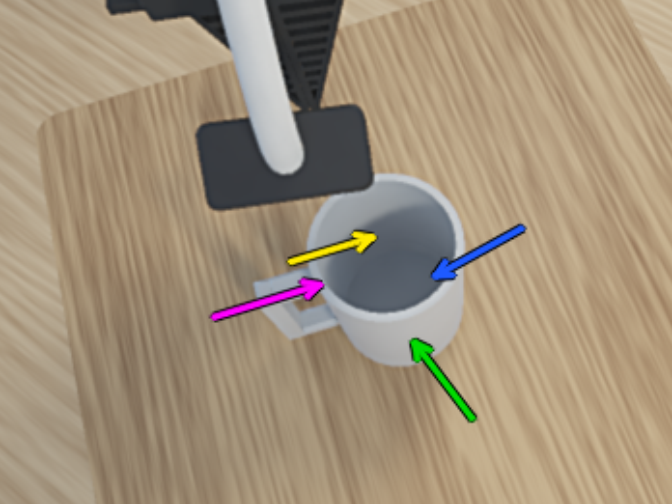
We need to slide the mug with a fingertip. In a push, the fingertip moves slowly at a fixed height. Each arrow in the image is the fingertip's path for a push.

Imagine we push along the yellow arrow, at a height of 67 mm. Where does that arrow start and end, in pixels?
From [290, 261] to [372, 237]

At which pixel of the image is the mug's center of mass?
[383, 285]

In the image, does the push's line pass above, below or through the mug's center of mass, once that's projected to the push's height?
Above it

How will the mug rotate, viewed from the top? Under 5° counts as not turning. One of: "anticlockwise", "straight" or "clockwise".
clockwise
